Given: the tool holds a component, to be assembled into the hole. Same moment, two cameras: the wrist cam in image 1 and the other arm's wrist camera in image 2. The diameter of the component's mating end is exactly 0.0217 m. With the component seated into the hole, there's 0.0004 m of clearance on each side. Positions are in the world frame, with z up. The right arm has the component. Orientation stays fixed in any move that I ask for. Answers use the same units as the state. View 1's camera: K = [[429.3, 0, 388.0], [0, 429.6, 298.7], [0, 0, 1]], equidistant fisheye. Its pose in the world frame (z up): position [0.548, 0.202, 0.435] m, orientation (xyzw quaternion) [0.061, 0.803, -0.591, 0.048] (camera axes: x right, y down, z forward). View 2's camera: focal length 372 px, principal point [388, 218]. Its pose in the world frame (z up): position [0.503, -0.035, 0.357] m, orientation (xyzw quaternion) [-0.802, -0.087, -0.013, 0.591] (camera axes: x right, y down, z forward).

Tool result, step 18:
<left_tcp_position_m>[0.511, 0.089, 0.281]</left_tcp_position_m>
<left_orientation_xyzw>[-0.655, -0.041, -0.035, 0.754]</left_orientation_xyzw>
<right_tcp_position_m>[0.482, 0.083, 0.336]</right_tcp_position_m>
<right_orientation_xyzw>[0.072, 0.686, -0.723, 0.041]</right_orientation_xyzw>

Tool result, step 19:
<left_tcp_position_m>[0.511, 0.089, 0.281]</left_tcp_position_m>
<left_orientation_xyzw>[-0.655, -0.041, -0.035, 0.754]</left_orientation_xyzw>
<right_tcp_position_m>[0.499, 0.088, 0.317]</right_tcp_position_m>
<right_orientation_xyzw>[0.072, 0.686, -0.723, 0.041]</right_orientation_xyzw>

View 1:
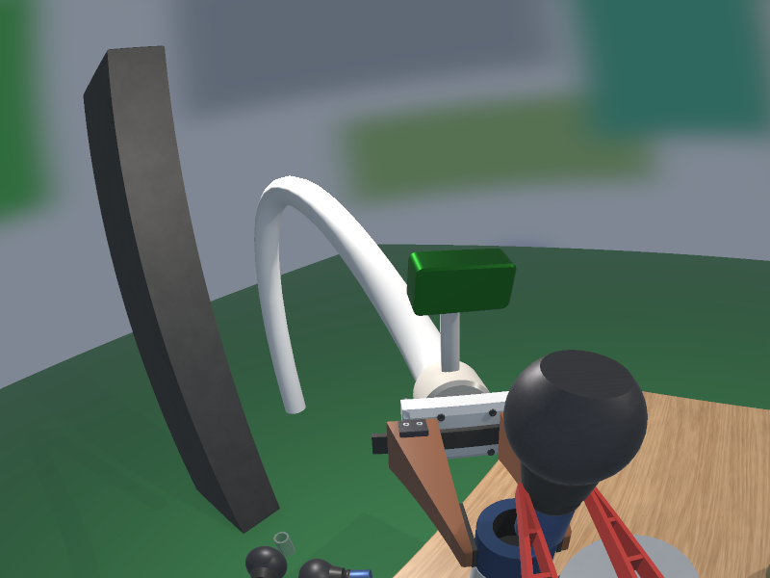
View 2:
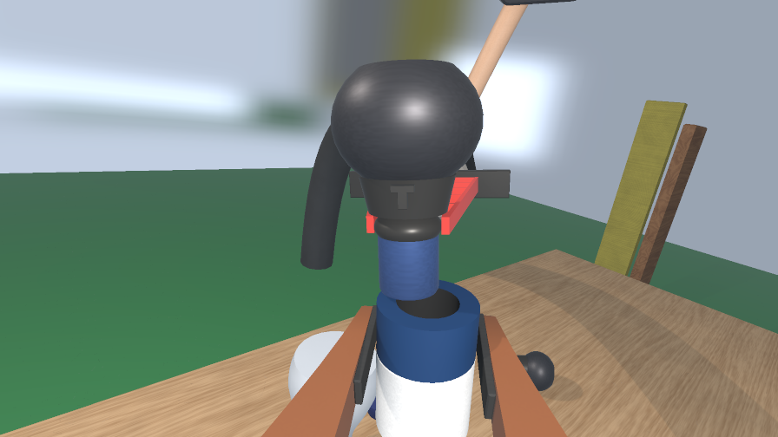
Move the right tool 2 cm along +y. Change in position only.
[0.000, 0.020, 0.000]
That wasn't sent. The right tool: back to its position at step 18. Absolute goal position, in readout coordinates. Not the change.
[0.482, 0.083, 0.336]
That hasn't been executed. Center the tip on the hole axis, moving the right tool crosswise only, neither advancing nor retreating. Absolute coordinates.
[0.506, 0.083, 0.318]
